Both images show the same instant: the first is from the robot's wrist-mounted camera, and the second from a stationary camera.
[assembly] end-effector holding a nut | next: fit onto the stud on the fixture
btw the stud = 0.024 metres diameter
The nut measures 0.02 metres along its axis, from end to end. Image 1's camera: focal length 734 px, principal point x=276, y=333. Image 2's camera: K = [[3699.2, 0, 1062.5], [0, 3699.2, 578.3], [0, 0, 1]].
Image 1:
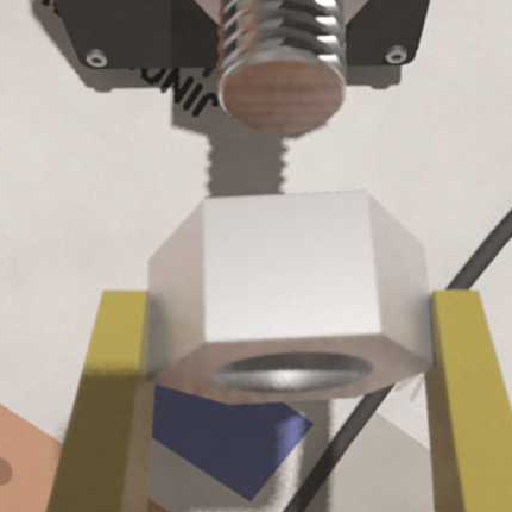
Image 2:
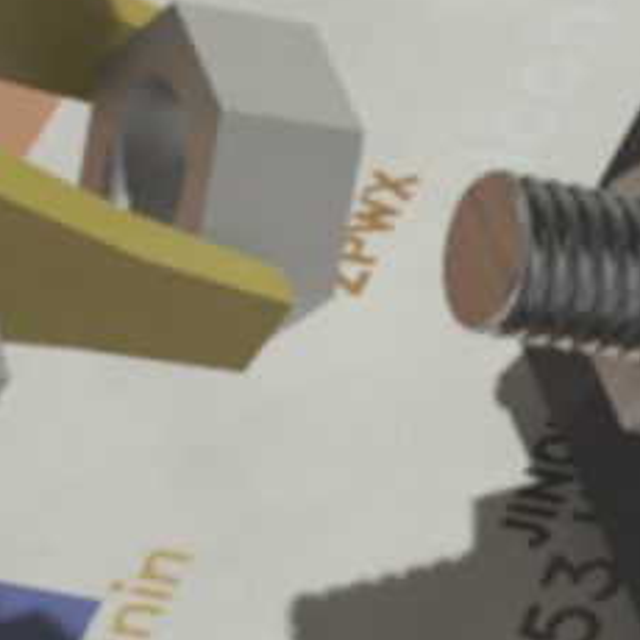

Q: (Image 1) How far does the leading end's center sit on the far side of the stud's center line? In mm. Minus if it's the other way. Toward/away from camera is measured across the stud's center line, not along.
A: -5.0
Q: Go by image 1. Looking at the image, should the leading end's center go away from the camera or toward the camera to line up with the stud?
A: away
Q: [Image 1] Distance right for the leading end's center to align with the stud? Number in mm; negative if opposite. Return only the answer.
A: -0.5
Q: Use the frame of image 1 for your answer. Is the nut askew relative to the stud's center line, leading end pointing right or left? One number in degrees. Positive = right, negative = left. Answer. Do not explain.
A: -3
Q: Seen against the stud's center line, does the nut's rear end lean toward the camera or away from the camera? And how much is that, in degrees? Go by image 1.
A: 0°
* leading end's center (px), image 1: x=285, y=250
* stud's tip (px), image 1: x=282, y=99
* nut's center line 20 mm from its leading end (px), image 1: x=292, y=371
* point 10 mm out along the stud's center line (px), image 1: x=282, y=148
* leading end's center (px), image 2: x=285, y=189
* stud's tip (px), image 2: x=479, y=250
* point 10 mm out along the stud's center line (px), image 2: x=415, y=239
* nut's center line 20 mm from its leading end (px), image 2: x=146, y=168
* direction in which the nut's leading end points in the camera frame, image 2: [0.77, 0.07, 0.63]
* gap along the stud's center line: 31.8 mm
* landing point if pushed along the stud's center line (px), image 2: x=495, y=226
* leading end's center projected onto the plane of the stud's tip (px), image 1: x=285, y=81
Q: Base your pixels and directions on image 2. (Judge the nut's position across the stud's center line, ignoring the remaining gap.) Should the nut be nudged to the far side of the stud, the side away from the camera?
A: Yes
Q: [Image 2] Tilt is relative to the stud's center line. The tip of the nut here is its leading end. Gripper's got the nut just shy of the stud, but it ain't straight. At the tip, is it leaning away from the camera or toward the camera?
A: Away
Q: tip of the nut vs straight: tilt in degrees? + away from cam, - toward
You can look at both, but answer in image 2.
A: +2°
